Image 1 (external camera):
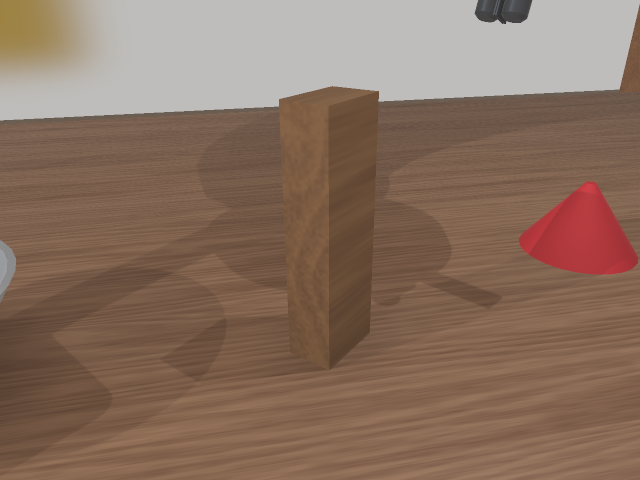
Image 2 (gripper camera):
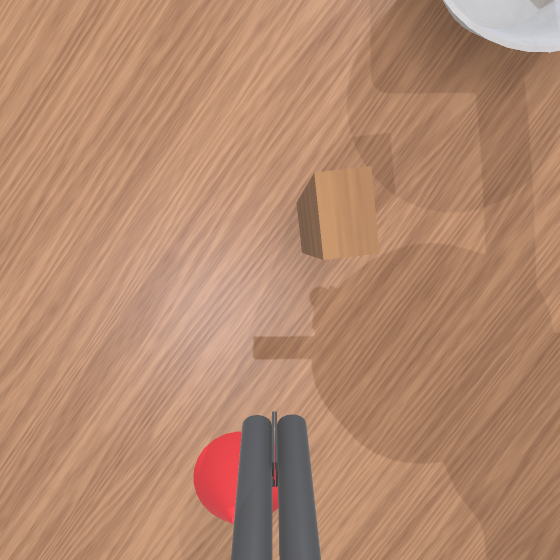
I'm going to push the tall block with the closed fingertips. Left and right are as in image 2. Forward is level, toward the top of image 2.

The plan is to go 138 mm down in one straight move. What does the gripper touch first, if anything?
Nothing
